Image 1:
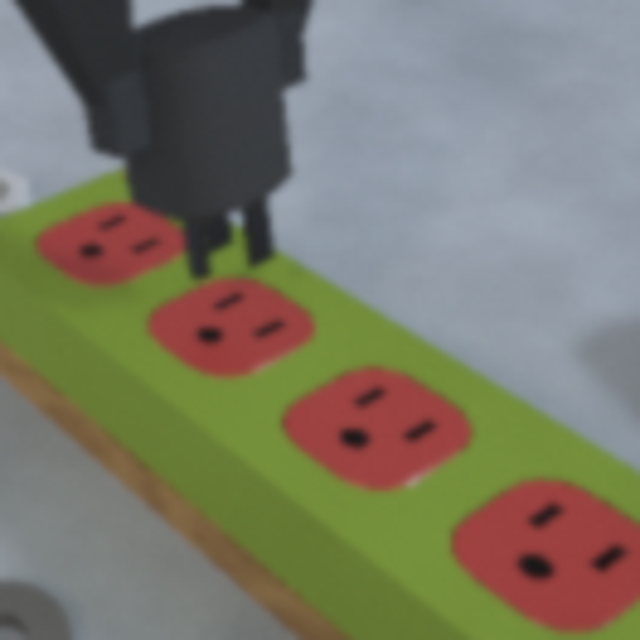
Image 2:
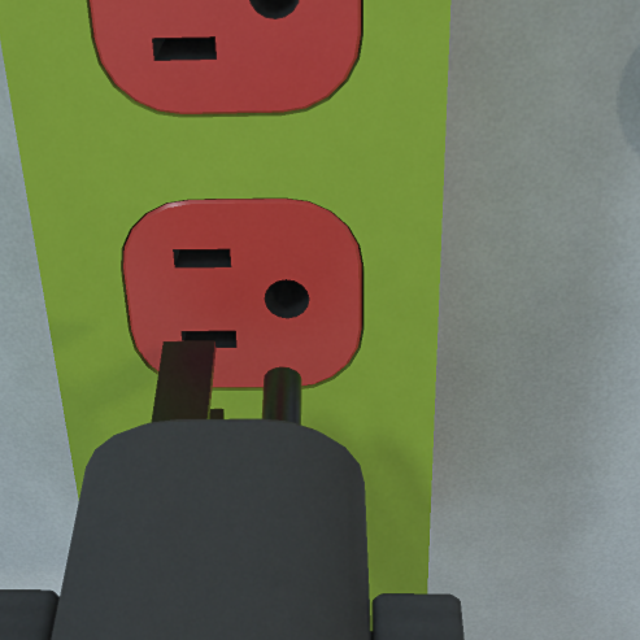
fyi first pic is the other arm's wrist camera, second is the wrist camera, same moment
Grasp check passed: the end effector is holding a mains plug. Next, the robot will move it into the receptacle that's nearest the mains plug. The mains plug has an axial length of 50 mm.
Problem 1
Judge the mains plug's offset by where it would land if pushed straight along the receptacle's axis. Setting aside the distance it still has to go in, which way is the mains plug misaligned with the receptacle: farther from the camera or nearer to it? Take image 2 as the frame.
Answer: Farther
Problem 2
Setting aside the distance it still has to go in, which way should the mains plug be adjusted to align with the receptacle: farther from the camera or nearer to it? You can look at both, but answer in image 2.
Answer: Nearer
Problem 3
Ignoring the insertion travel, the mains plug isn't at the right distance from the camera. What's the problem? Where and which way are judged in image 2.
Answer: It's too far from the camera.
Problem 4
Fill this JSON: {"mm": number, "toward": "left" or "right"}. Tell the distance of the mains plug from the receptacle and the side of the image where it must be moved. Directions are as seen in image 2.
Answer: {"mm": 1, "toward": "left"}
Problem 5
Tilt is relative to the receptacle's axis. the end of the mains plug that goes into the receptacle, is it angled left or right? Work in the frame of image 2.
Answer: left
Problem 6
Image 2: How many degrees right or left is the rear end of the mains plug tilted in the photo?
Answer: 3° right.
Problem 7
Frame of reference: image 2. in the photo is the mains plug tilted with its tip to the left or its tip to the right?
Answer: left
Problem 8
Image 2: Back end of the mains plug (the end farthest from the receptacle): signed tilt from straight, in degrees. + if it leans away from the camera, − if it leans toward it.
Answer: 13°
